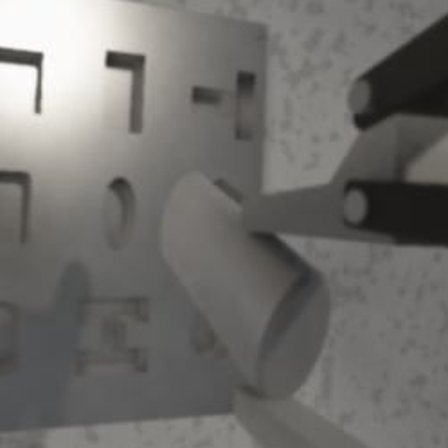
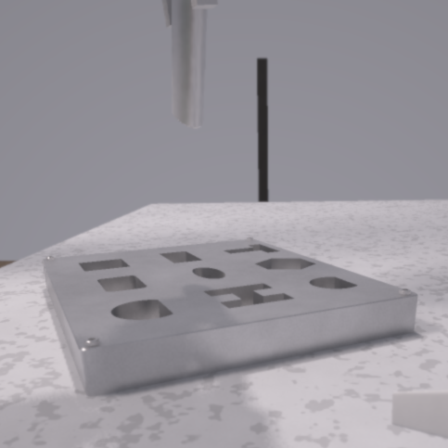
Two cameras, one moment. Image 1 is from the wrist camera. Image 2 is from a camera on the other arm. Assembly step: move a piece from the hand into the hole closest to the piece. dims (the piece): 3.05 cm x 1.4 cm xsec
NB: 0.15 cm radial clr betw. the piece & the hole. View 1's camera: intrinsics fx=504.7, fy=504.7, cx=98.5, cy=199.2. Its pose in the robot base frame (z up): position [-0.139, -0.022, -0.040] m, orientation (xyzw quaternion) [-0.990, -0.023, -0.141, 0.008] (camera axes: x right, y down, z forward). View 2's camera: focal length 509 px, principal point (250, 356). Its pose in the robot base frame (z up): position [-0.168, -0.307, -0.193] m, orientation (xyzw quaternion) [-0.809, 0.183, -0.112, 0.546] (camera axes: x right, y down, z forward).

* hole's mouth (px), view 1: (118, 213)
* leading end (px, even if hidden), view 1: (183, 218)
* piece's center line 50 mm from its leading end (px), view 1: (268, 313)
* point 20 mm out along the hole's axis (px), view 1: (133, 214)
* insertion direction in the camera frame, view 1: [-0.28, 0.01, 0.96]
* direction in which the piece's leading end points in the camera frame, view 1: [-0.20, -0.36, 0.91]
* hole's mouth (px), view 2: (208, 272)
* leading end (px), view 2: (187, 118)
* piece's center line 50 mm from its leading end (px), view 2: (189, 6)
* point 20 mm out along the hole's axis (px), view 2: (206, 239)
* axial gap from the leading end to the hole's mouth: 8.39 cm
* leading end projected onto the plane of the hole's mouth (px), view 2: (196, 274)
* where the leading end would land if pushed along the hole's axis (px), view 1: (102, 213)
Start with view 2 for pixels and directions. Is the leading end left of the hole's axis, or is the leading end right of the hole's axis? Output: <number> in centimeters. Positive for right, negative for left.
-0.72
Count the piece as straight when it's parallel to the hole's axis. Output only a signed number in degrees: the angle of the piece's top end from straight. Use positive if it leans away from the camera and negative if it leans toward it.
-21
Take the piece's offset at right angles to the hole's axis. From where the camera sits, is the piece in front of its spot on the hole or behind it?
in front
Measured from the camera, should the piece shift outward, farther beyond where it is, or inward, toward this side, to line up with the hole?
Outward
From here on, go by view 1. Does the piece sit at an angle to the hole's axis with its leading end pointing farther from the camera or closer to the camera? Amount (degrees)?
farther, 2°
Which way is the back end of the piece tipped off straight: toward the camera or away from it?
The back end is tipped toward the camera.
